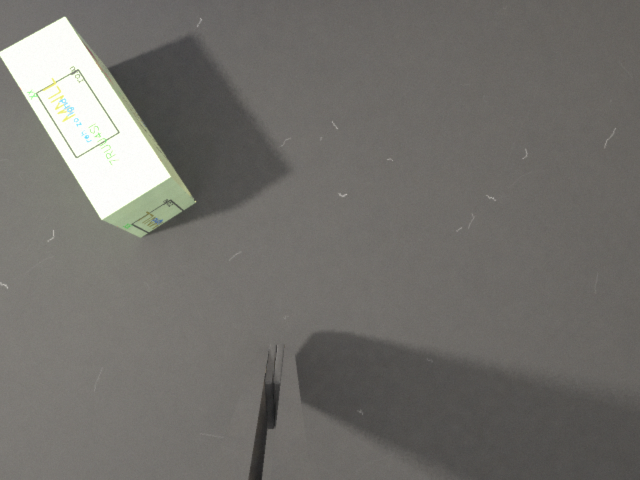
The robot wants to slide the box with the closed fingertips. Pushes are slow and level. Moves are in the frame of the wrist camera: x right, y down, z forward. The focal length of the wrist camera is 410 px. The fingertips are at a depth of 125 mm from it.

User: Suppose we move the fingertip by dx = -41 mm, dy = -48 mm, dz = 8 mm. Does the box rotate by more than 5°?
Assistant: No.
